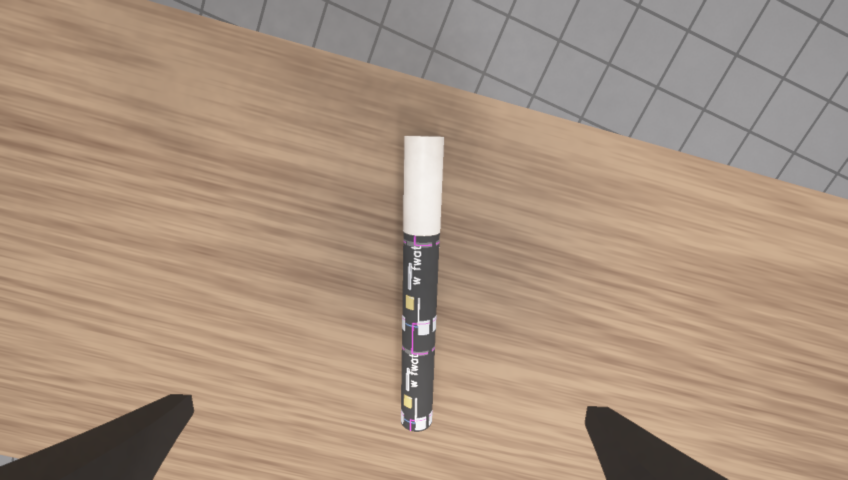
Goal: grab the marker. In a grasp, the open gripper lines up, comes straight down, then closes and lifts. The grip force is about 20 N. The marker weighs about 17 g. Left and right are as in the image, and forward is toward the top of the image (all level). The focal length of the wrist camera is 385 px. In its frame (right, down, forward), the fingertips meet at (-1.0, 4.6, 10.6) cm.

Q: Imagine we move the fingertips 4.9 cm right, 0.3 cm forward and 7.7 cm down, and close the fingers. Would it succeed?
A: Yes.

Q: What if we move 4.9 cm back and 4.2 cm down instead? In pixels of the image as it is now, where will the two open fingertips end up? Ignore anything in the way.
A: (272, 433) and (532, 441)
